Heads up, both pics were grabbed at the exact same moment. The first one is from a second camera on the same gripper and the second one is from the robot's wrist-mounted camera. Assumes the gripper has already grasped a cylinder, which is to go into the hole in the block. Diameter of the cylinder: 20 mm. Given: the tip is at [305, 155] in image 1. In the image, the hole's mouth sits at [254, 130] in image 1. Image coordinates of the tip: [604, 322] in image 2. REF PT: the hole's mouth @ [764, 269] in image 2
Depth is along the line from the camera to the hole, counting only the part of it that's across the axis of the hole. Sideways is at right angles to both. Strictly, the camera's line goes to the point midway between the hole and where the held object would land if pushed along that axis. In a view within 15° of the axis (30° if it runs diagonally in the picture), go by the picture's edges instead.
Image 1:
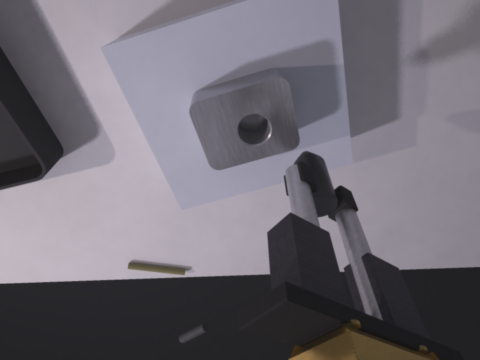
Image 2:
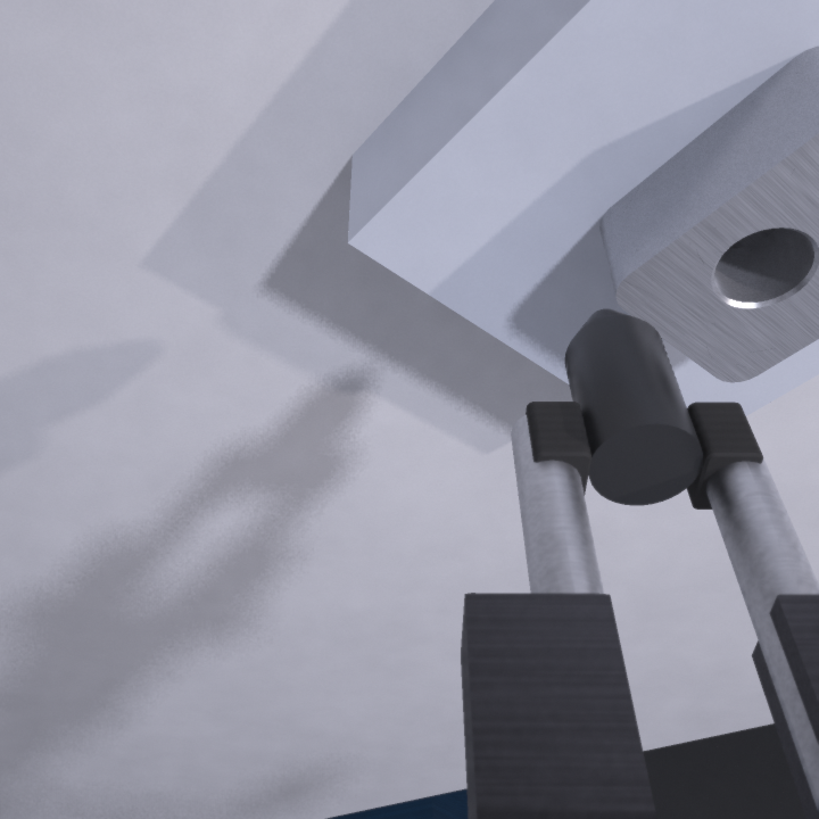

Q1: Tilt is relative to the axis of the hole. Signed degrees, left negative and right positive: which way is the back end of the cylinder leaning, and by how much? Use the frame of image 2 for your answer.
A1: +3°

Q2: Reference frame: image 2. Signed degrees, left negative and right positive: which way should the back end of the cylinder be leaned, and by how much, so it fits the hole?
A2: -3°

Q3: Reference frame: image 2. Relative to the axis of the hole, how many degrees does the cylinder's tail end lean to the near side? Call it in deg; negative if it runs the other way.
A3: 8
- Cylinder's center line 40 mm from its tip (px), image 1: [317, 199]
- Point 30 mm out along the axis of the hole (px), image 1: [260, 152]
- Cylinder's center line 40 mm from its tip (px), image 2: [640, 449]
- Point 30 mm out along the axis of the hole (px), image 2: [806, 371]
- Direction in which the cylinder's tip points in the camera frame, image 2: [0.00, -0.65, 0.76]
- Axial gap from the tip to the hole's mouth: 9.4 mm
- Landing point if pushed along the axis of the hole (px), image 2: [597, 293]
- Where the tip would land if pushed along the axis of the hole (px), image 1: [302, 148]
